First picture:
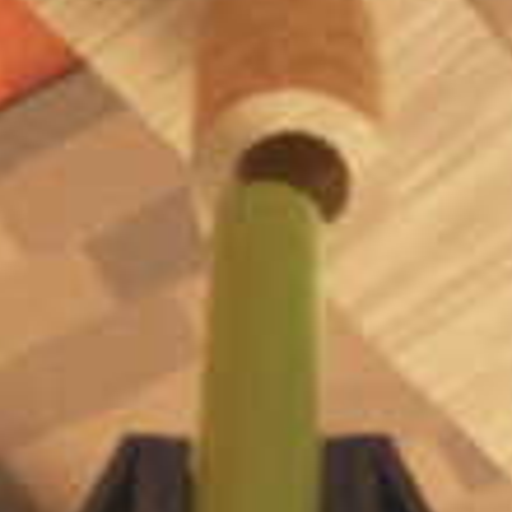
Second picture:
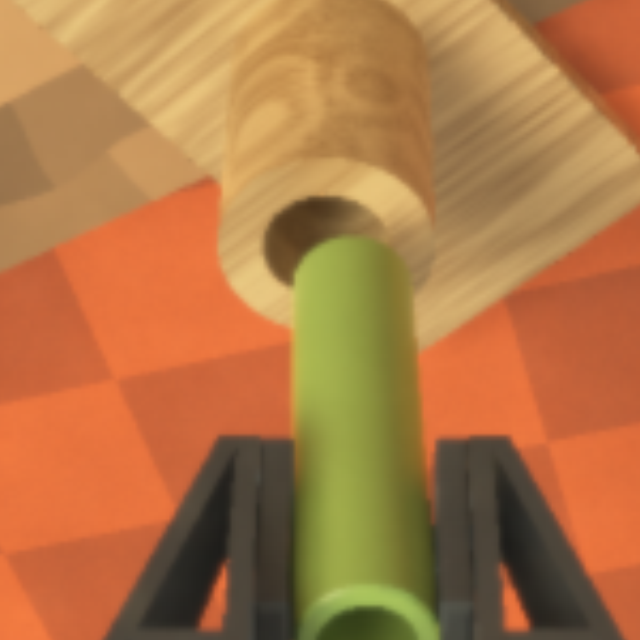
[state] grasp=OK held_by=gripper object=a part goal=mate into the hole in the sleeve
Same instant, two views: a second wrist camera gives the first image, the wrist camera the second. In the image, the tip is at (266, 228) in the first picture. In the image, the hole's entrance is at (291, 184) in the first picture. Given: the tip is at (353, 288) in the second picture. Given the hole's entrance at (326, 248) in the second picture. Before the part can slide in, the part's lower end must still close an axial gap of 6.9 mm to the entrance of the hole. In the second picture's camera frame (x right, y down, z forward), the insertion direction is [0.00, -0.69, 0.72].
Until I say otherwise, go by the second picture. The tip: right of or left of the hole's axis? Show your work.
Tip at (353, 288), hole at (326, 248)
Gap along the axis ≈ 6.9 mm
Pushed straight in, it lands at (353, 240)
Its miss has a component of 26.4 px right
Scale that way ≈ 11.05 px/mm
Offset = 26.4 / 11.05 = 2.4 mm
So: right

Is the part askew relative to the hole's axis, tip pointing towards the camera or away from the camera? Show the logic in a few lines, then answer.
Tip at (353, 288)
30 mm back along its center line: (361, 489)
If it were straight, that would be at (351, 524)
The difference has a component of 32.8 px towards the camera
At about 9.26 px/mm, that's 32.8 / 9.26 = 3.5 mm
Its rear end leans asin(3.5 / 30) = 7° that way, so its tip points away from the camera
So: away

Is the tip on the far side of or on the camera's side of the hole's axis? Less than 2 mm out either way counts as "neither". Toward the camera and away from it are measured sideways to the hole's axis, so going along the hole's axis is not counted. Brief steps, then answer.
The second picture: tip at (353, 288), hole at (326, 248)
The first picture: tip at (266, 228), hole at (291, 184)
Let g be the gap along the axis, d the offset away from the second picture's camera, and s the offset to the right in the second picture
s ≈ 2.4 mm
In the second picture it looks 3.5 mm out along the axis: 0.6 g + 0.8 d - 0.01 s = 3.5
In the first picture it looks 4.0 mm out along the axis: 0.49 g - 0.87 d - 0.04 s = 4.0
Solving: g = 6.9 mm, d = -0.8 mm
So: neither
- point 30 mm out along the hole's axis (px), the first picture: (295, 359)
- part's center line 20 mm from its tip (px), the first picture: (261, 369)
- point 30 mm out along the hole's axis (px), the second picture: (322, 472)
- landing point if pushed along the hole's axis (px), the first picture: (266, 191)

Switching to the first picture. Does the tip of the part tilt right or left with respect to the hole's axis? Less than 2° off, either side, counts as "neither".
neither
